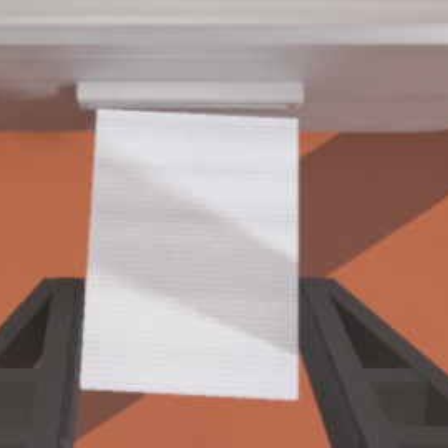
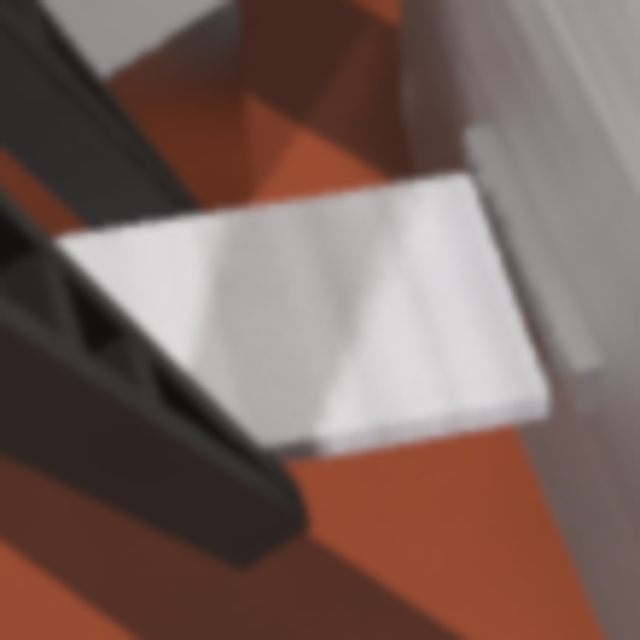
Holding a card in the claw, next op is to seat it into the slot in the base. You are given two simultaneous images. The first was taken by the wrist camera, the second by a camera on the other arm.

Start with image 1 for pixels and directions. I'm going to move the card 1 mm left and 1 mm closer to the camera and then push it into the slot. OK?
No. Tilt the card's rear end 3° right and 2° farther from the camera, pivoting on its leading end. Then make that move, and slide it straight in.
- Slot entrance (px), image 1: (189, 106)
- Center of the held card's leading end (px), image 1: (196, 115)
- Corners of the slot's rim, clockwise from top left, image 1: (86, 104), (292, 104), (289, 109), (87, 109)
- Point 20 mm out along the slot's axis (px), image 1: (191, 277)
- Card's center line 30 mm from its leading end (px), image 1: (188, 375)
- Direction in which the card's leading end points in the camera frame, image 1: [0.05, -0.95, 0.30]
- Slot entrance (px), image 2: (514, 268)
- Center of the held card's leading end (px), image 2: (508, 290)
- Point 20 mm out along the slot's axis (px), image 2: (250, 329)
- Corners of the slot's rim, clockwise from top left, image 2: (466, 149), (565, 370), (566, 395), (467, 173)
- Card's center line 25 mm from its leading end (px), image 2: (171, 347)
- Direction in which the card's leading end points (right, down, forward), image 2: [0.96, -0.15, 0.24]
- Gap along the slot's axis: 1 mm
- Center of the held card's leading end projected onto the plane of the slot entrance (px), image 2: (519, 288)
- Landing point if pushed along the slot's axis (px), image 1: (196, 108)
